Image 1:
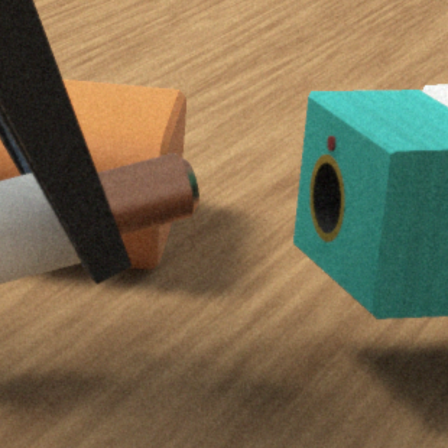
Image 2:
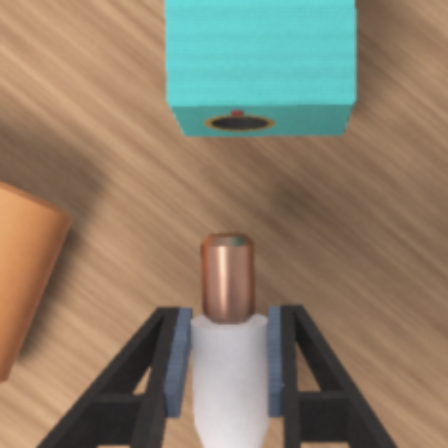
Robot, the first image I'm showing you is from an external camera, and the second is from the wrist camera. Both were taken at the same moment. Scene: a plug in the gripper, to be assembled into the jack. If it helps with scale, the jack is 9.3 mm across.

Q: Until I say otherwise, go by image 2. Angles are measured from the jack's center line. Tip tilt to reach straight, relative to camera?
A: 14° away from the camera.
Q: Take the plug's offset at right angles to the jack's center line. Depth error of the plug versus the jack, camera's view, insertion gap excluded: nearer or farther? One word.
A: nearer
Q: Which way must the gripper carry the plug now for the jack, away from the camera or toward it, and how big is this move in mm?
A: Away from the camera, 1.8 mm.
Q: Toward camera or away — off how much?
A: 1.8 mm toward the camera.
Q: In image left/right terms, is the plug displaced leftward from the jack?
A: Yes
